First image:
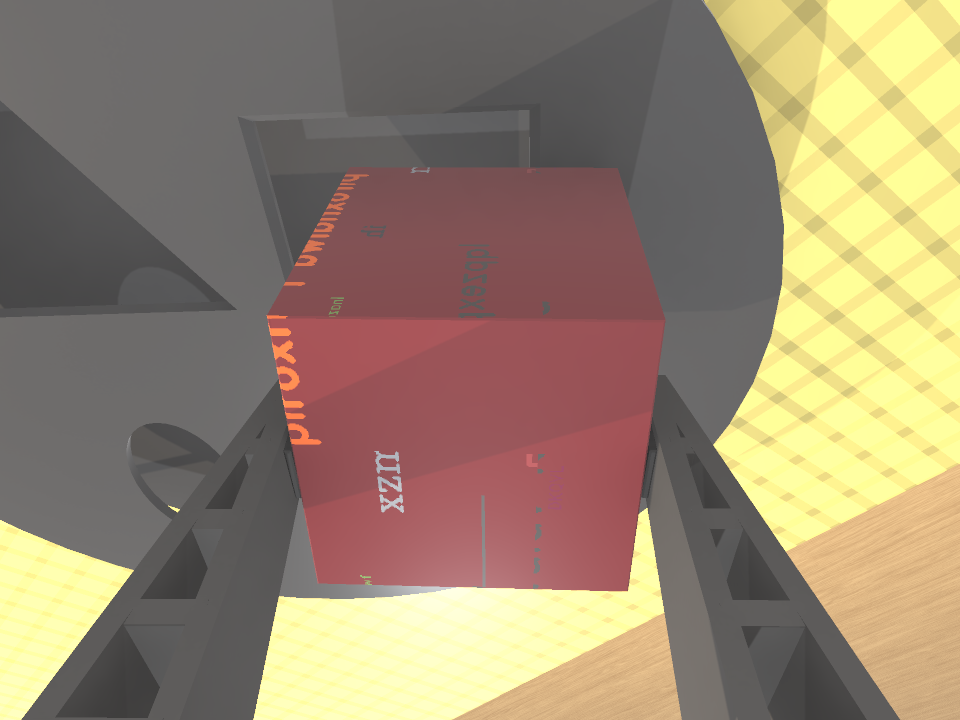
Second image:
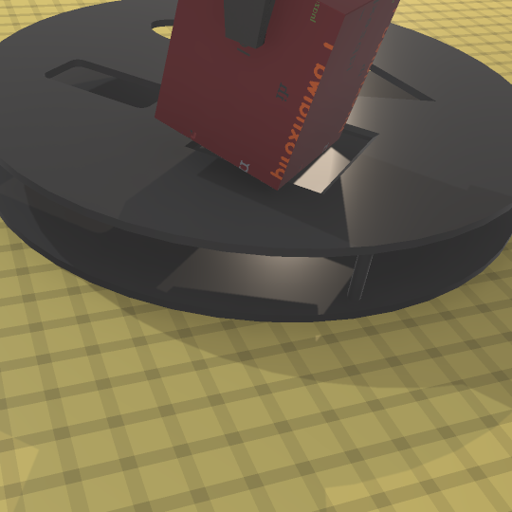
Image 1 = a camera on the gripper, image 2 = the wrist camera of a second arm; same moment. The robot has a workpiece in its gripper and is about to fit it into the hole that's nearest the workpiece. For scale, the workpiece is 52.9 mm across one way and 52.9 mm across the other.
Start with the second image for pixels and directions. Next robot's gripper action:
Tilt the workpiece's back end 11° left and 3° away from the camera, pivoting on its leading end. Move the workpiece 13.8 mm right and 12.4 mm away from the camera. Then slide it straight in.

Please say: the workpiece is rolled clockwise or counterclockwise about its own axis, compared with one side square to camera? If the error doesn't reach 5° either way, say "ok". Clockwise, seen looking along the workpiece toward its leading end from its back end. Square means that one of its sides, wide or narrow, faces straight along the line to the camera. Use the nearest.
clockwise

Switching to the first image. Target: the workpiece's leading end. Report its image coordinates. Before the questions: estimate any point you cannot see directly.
(483,286)

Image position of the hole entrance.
(405,236)

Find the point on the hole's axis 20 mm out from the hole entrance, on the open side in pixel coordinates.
(397,294)

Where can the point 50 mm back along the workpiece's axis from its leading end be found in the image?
(471,430)

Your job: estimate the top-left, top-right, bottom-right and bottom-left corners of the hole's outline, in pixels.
(250,125), (529,113), (530,325), (307,331)

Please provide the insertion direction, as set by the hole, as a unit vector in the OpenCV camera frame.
[0.01, -0.70, 0.71]

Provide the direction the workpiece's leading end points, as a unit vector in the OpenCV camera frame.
[0.04, -0.55, 0.84]

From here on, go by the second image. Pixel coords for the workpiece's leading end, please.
(250,129)

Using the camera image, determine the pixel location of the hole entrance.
(285,139)

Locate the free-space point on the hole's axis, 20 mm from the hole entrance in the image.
(293,89)

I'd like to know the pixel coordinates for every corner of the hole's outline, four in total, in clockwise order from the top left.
(191,145), (256,98), (373,134), (320,190)

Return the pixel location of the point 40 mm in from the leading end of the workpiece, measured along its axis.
(285,22)

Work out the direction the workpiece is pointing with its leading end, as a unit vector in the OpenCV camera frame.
[-0.24, 0.63, 0.74]

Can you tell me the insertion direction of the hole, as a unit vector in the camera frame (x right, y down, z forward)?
[-0.06, 0.71, 0.71]

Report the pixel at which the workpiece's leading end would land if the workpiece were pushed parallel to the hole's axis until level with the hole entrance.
(248,150)

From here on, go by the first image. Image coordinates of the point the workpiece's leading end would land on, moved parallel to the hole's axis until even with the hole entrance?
(484,262)
